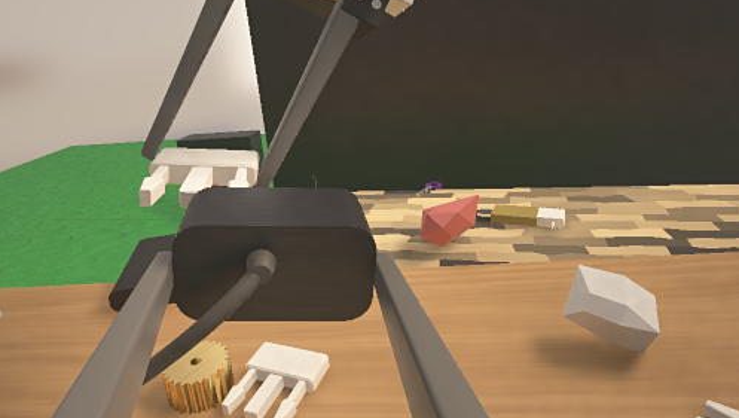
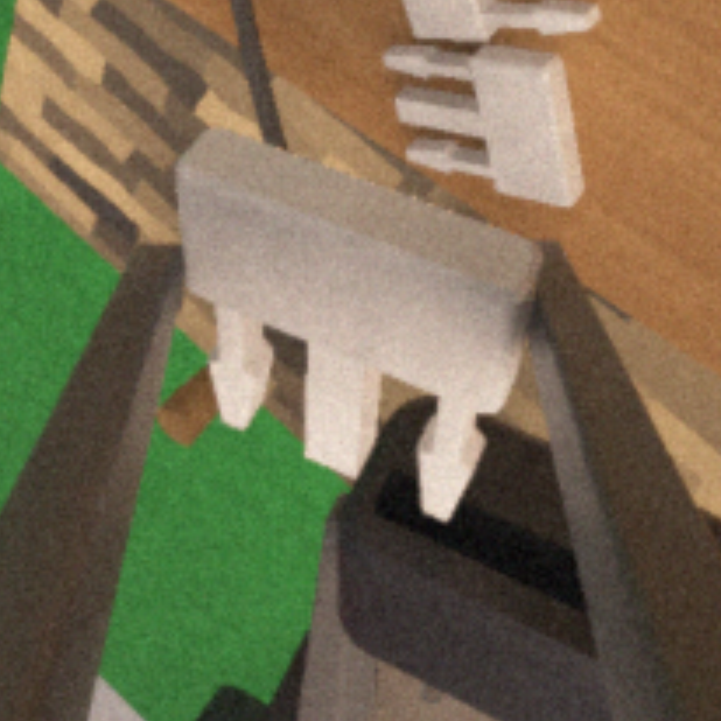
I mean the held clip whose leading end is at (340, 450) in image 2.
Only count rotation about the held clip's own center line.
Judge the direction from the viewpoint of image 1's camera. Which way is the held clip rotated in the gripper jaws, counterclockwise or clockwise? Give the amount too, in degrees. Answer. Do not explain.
Counterclockwise, 25°

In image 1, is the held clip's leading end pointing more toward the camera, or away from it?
Toward
